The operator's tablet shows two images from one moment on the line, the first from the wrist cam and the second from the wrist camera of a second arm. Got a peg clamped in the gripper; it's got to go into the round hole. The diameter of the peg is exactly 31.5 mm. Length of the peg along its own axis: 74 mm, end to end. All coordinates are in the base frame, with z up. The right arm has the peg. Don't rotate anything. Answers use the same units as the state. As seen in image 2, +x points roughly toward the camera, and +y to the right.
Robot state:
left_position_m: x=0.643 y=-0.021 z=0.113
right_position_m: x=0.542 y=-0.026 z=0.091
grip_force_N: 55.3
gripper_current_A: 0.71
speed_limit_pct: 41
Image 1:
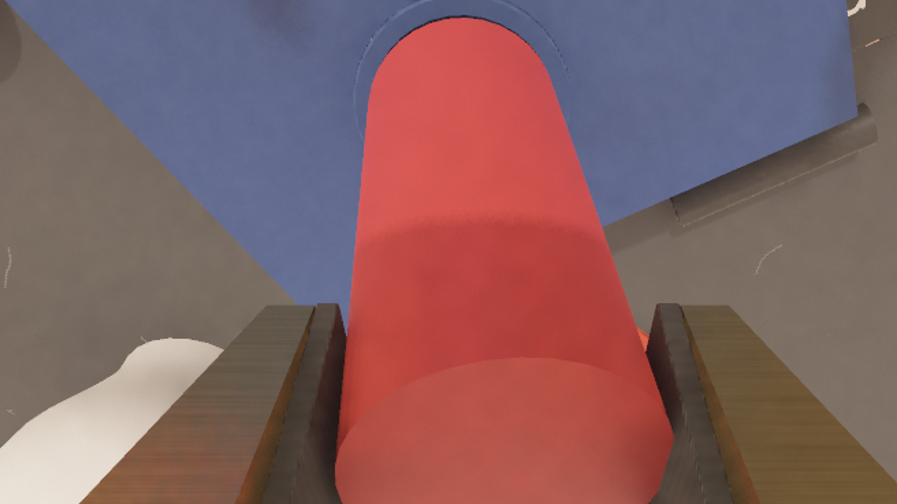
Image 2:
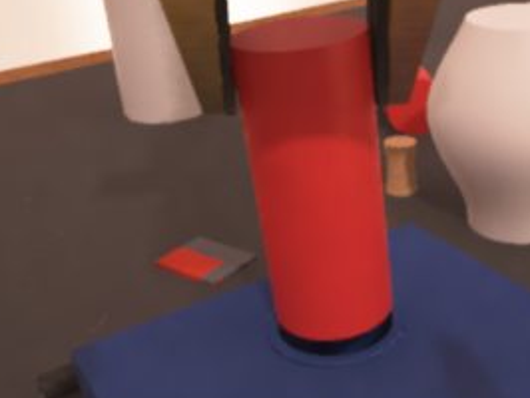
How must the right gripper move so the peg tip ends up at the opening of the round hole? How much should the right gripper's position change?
x=-0.002 y=0.000 z=-0.007
